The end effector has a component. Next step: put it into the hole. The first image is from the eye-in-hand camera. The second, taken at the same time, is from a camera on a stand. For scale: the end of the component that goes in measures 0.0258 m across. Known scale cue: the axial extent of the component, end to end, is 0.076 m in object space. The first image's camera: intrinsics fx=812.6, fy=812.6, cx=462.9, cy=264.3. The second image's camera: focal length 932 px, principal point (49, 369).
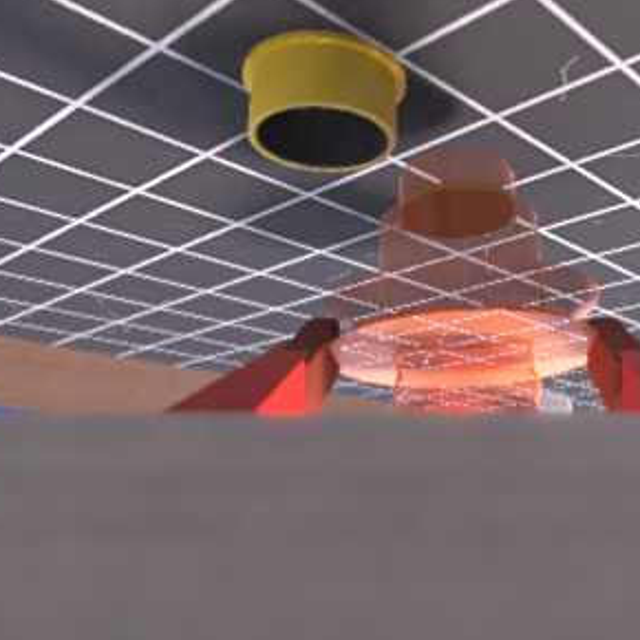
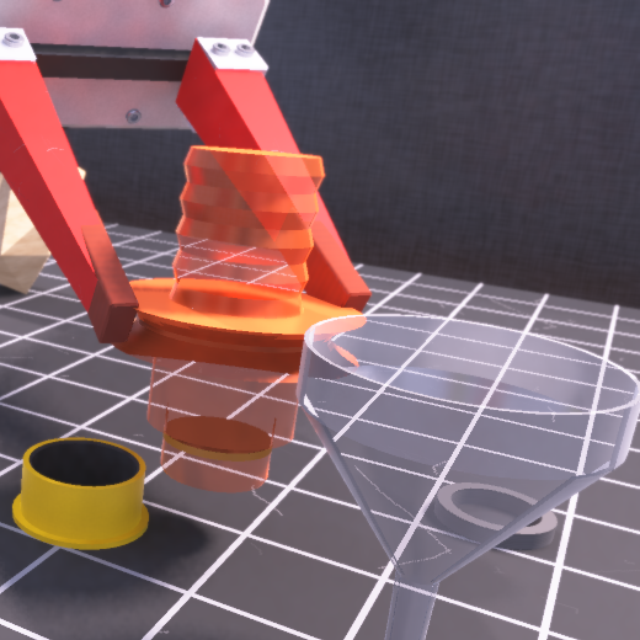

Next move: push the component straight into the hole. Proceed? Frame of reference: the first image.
Not yet. Swing the component's rear end 2.6° farther from the camera, pivoting on its tip. Shift the component 29.0 mm left and 12.3 mm closer to the camera. Then guide it straight in.
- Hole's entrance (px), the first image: (322, 139)
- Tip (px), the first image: (455, 175)
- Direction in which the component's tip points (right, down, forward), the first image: [-0.05, -0.93, 0.37]
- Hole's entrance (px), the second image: (84, 461)
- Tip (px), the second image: (212, 472)
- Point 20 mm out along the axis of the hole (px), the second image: (90, 386)
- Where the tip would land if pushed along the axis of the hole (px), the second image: (212, 478)
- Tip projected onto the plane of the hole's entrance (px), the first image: (455, 169)
